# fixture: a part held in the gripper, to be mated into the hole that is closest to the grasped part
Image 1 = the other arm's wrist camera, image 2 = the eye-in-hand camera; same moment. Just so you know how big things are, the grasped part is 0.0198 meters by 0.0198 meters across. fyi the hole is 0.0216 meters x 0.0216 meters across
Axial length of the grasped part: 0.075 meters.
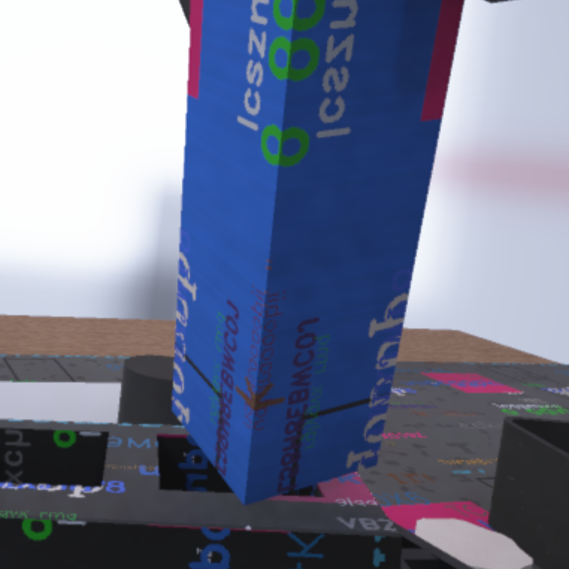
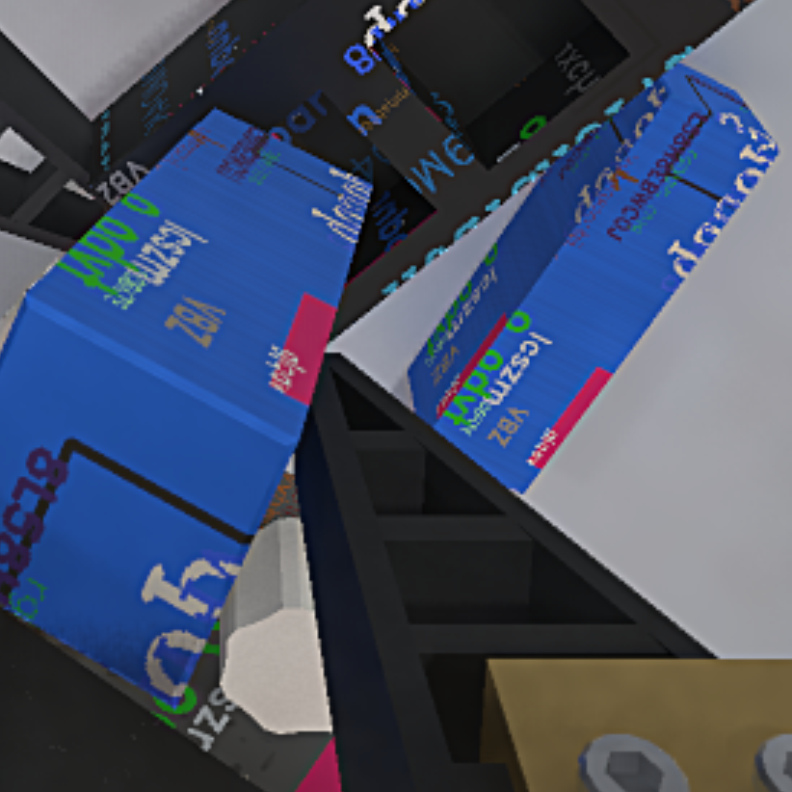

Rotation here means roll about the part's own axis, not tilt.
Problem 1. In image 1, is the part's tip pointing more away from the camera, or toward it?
away
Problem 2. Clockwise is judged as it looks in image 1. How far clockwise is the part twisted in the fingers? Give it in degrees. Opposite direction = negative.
23.7
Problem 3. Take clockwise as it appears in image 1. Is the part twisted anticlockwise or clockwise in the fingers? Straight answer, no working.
clockwise
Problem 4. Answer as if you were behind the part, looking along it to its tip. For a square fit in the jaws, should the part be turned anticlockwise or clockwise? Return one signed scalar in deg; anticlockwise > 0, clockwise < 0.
23.7
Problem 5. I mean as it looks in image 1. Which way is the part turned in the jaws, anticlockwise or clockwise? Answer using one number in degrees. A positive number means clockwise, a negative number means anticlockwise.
23.7
